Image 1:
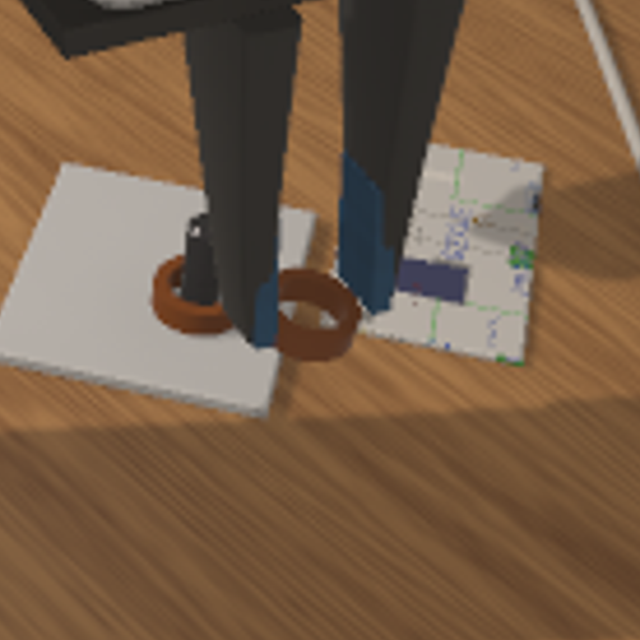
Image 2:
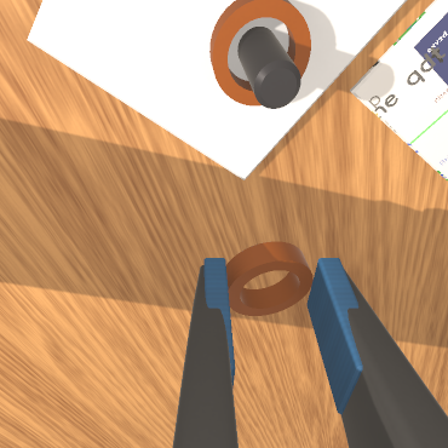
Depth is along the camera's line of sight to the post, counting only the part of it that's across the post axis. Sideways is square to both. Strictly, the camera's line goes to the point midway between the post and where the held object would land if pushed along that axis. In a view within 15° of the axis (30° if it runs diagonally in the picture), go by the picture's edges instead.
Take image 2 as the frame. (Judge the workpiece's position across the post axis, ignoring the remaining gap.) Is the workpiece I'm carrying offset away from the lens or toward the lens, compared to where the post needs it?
It's offset away from the lens.
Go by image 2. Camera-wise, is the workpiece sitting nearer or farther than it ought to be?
farther
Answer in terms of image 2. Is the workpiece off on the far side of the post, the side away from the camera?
Yes
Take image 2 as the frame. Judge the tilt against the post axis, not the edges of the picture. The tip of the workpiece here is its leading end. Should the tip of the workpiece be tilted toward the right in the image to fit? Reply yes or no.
yes
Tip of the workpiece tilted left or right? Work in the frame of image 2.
Left
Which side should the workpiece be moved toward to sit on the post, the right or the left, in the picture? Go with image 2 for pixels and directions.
right
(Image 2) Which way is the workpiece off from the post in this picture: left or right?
left
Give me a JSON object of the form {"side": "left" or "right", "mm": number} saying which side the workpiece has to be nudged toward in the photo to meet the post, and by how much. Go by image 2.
{"side": "right", "mm": 16}
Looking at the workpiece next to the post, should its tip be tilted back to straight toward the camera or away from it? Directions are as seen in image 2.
Its tip should be tilted back away from the camera.
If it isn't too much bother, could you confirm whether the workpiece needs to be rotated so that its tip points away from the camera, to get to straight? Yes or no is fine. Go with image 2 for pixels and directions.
Yes
